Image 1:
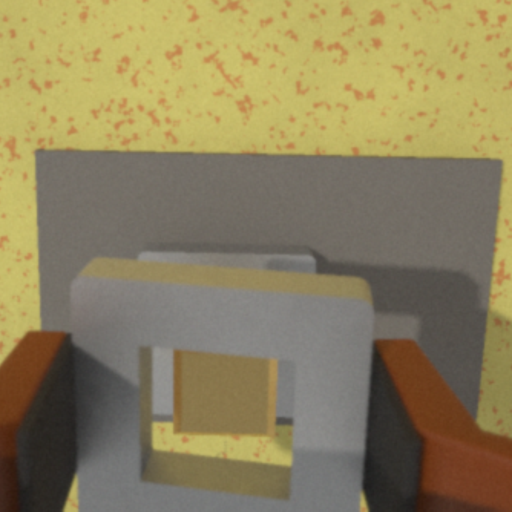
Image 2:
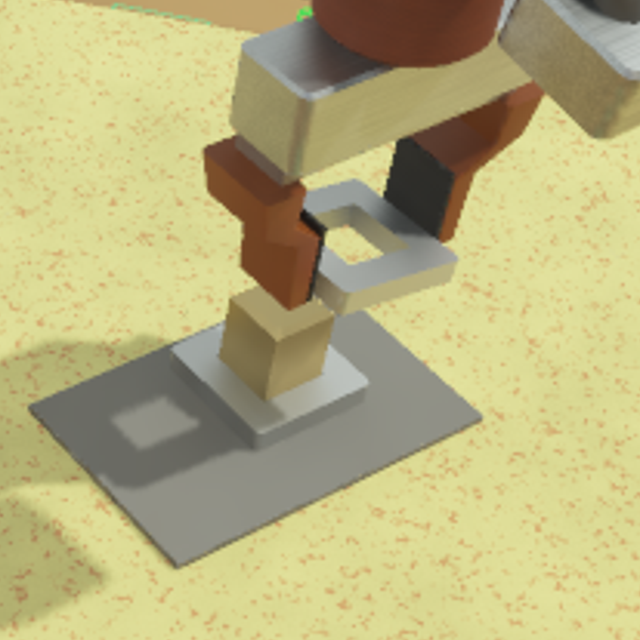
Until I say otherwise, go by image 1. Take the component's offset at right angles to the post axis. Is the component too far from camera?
No
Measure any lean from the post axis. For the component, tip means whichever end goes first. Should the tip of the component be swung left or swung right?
It should be swung left.
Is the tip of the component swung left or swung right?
It's swung right.
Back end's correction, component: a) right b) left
a
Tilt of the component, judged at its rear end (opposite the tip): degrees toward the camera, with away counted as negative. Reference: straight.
-2°
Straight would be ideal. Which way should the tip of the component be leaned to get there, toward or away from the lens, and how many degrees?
Away from the lens, 2°
